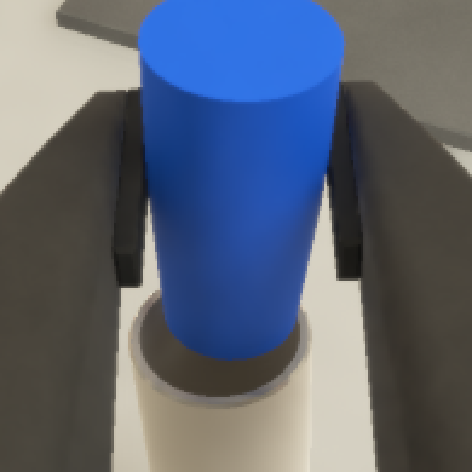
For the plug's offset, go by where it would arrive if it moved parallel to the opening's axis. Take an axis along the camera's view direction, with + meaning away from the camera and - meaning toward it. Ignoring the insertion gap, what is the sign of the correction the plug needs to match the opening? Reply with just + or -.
-
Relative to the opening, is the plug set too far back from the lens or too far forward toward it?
Too far back from the lens, 2 mm.
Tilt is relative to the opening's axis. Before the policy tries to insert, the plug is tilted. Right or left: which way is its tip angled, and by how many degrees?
Left, 4 degrees
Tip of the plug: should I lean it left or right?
Right.
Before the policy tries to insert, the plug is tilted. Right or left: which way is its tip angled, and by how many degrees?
Left, 4 degrees
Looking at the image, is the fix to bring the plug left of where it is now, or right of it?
The fix is to bring it left.
